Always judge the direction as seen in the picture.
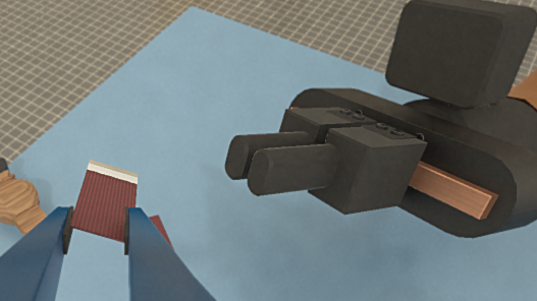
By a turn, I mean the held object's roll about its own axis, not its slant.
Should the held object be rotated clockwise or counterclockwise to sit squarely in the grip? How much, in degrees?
counterclockwise, 17°
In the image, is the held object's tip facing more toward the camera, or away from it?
away
